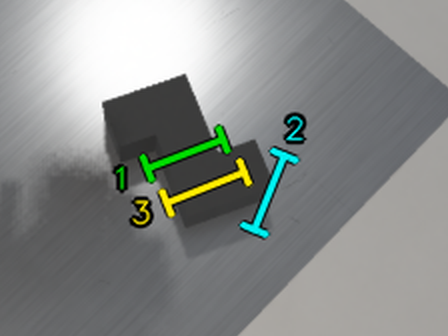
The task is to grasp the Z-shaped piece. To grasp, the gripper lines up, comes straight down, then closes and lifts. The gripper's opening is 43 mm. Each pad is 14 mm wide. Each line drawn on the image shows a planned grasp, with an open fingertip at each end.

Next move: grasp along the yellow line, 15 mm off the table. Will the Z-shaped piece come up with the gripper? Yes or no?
No
